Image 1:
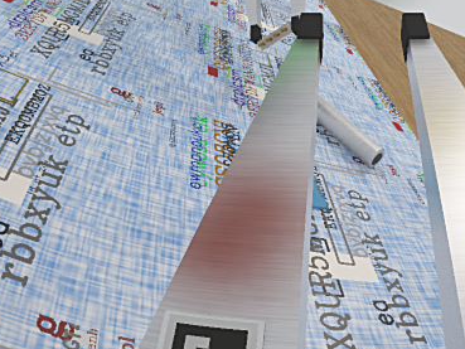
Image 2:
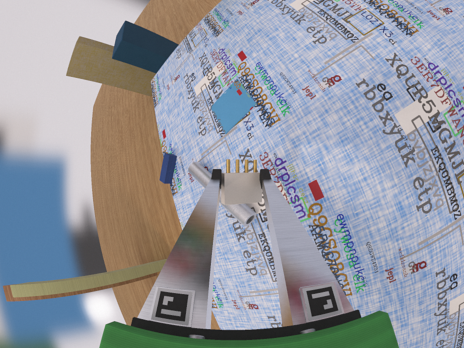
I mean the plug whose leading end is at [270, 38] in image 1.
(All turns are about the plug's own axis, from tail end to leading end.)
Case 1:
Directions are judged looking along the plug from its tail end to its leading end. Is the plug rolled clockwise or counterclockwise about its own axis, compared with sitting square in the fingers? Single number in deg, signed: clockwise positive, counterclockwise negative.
20.4
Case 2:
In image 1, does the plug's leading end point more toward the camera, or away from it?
Toward
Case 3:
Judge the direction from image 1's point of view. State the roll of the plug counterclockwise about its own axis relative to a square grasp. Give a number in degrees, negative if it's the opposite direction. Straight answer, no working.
20.4
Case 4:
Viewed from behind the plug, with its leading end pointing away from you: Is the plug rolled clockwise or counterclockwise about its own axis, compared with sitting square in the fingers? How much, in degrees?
20.4° clockwise
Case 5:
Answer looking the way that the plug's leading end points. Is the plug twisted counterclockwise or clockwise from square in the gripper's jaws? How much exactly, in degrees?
20.4° clockwise
